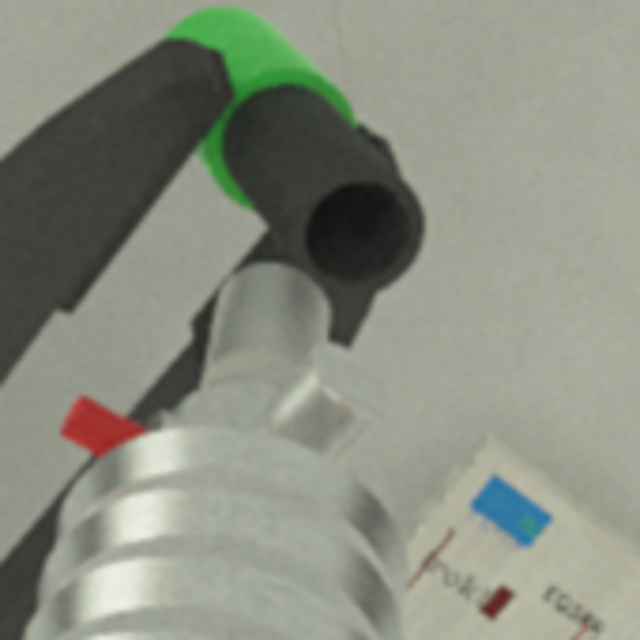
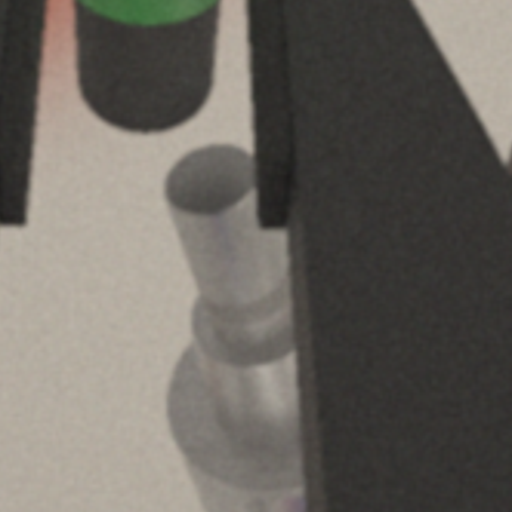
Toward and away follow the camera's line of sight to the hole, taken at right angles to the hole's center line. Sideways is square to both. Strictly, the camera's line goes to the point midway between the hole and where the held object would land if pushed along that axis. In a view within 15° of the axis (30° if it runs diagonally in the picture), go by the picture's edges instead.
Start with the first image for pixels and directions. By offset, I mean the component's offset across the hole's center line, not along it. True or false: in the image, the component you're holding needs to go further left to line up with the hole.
False
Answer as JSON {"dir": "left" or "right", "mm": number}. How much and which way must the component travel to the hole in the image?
{"dir": "right", "mm": 9.7}
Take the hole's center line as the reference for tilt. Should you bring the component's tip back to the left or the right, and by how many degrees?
The left, 22°
